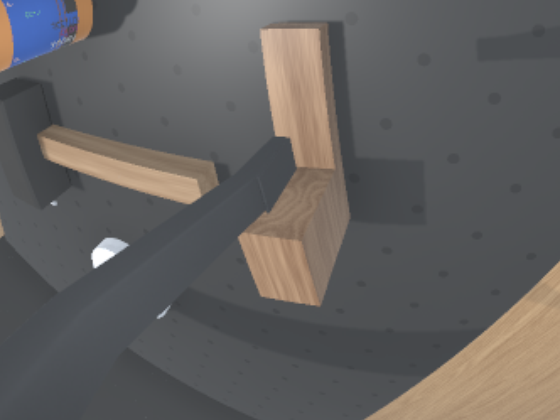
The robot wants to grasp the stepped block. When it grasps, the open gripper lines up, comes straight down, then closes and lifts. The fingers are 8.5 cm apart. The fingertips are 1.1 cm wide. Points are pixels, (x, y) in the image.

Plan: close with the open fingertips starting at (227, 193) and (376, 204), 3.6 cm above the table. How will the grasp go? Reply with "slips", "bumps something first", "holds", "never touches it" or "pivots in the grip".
holds
